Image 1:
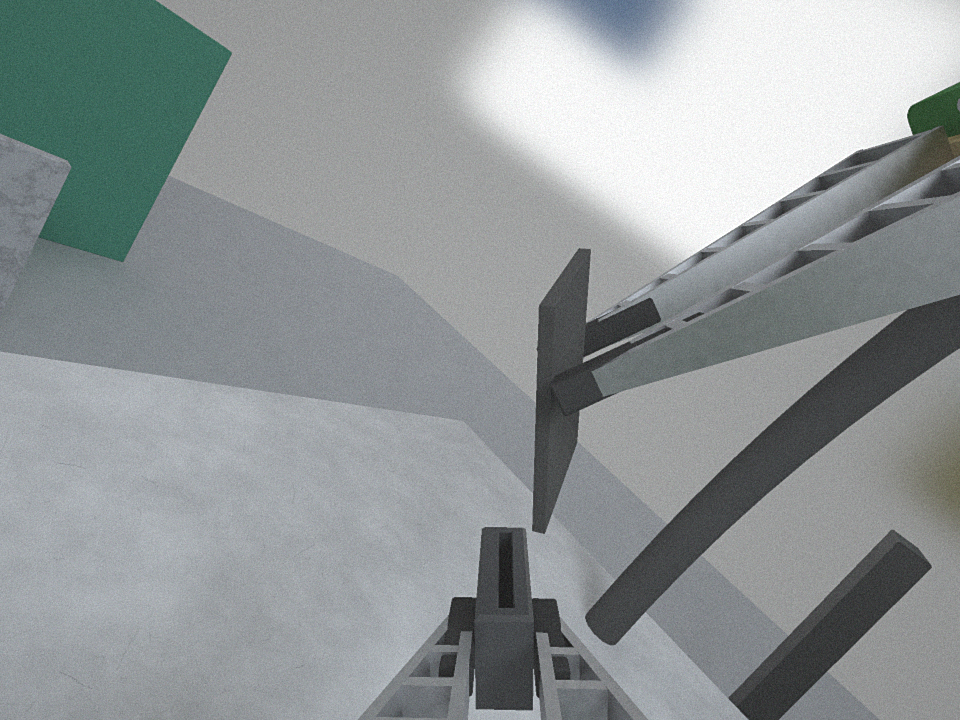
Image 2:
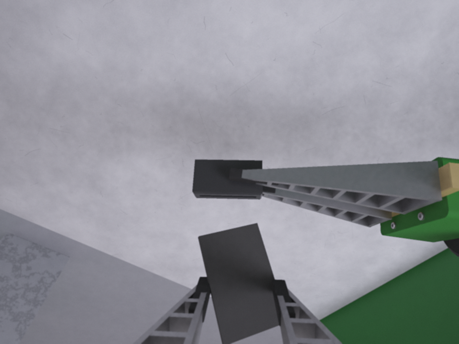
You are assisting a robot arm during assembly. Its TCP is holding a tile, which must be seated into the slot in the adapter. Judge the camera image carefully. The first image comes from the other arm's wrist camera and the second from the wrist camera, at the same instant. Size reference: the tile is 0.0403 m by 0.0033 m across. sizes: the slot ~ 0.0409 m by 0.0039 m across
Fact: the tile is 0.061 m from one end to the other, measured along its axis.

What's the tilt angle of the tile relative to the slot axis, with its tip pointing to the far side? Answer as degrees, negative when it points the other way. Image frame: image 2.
+1

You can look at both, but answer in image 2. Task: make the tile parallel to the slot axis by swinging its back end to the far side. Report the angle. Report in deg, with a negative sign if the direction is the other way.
+1

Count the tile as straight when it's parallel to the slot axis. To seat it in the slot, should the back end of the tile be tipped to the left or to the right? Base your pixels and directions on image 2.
left

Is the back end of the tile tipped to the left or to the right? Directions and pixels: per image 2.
right

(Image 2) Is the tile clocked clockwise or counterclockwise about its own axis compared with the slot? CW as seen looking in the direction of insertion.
Clockwise

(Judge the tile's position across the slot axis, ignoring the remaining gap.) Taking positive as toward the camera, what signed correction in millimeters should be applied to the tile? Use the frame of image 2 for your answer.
-14 mm

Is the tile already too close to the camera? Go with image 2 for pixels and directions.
Yes

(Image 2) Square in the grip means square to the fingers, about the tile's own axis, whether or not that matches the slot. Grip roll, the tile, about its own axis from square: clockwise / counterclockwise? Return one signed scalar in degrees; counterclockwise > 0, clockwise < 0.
-18
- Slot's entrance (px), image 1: (505, 564)
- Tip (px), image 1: (556, 483)
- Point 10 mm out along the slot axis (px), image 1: (505, 532)
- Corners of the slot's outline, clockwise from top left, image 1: (499, 531), (511, 531), (513, 607), (498, 607)
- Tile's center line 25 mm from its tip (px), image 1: (561, 406)
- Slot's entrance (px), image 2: (227, 196)
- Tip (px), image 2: (228, 229)
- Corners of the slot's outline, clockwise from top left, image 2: (199, 195), (256, 196), (255, 197), (199, 196)
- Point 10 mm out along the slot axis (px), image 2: (227, 210)
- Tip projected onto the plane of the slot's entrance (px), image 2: (229, 190)
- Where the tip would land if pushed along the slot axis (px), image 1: (555, 569)

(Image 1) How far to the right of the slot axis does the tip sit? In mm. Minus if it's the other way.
+14
